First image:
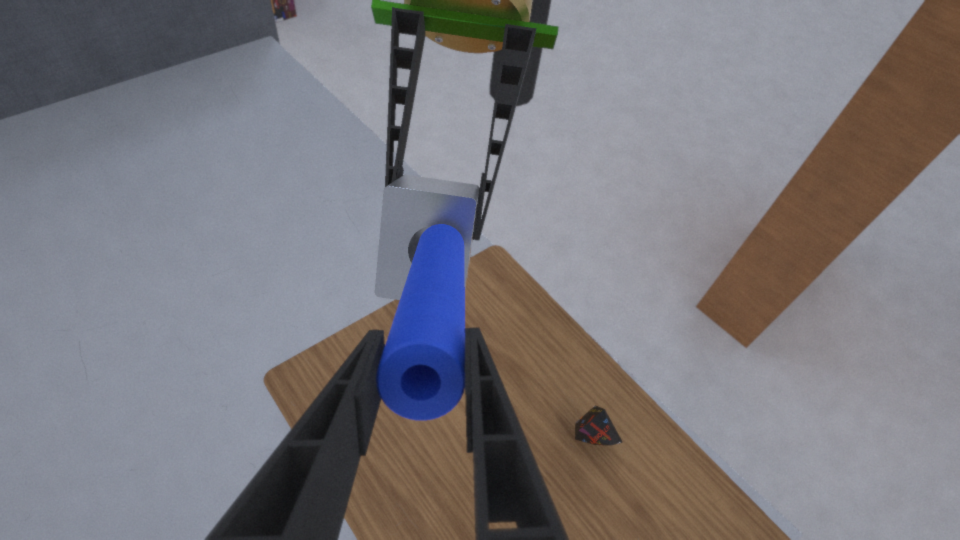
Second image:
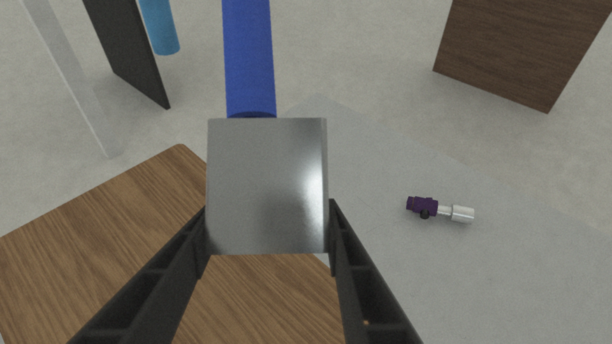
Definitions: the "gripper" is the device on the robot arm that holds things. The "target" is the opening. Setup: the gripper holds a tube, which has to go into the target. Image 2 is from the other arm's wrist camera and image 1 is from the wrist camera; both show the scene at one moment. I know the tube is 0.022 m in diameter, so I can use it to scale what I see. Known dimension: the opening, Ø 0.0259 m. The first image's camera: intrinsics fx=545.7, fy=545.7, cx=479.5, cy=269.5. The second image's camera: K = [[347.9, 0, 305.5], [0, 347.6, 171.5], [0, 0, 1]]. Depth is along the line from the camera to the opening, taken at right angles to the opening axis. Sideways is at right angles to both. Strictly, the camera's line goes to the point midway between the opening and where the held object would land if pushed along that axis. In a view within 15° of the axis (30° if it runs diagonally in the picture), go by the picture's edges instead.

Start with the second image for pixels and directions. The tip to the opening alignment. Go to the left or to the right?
Right
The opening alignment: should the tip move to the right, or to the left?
Right
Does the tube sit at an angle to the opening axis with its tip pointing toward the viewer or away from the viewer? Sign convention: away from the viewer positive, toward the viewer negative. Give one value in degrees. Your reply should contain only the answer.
-0.6
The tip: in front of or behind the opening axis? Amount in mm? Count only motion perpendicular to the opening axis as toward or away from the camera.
4 mm in front
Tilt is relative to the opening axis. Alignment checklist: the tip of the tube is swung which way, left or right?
right
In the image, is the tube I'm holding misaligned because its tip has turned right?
Yes
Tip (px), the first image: (441, 246)
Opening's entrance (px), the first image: (434, 251)
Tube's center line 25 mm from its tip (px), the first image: (439, 260)
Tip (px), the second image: (252, 119)
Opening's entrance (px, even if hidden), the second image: (261, 136)
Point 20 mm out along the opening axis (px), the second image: (261, 94)
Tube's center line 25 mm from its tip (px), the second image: (249, 65)
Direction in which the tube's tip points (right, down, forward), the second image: [0.07, 0.99, -0.14]
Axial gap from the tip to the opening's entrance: 7 mm
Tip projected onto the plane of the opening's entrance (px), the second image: (252, 134)
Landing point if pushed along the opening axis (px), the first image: (442, 243)
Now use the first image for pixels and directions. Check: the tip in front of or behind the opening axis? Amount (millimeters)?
6 mm in front
